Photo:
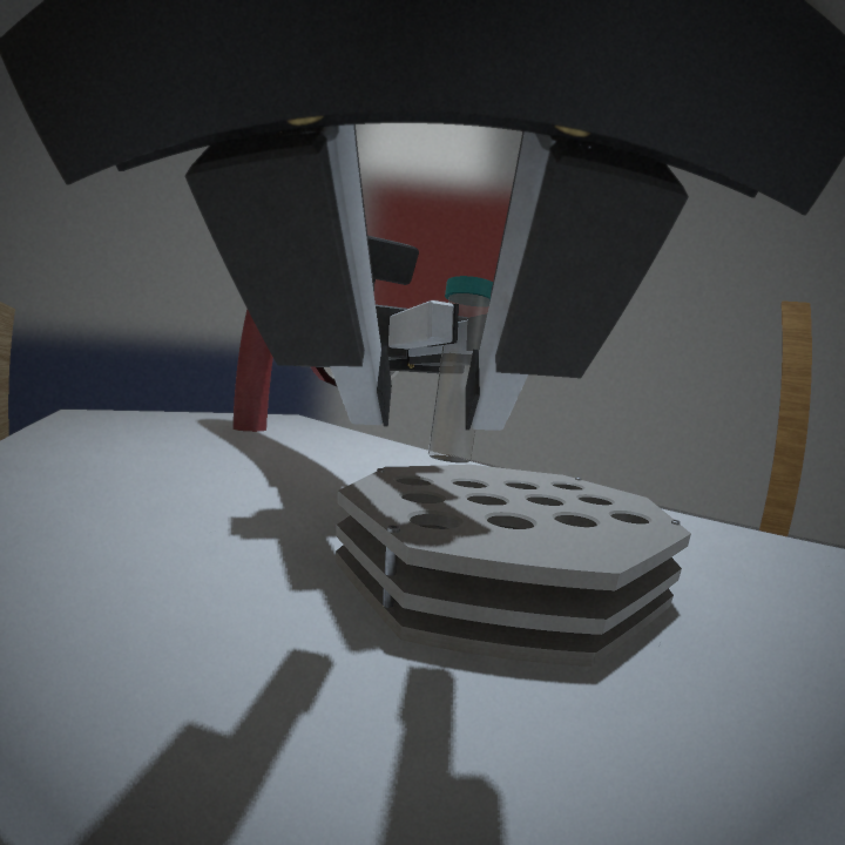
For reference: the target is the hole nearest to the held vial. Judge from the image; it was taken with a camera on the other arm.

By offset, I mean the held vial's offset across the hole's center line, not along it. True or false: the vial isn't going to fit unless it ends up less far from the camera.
True

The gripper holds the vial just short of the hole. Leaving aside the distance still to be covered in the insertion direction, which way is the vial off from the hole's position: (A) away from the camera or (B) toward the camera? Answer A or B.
A

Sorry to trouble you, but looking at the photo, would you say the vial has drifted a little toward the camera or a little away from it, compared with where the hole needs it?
away

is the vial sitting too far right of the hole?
yes

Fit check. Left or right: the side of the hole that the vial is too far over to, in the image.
Right

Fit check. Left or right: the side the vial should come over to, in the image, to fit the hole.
Left

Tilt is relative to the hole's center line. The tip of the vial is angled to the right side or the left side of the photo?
It is angled to the left side.

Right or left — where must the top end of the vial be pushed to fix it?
It must be pushed to the left.
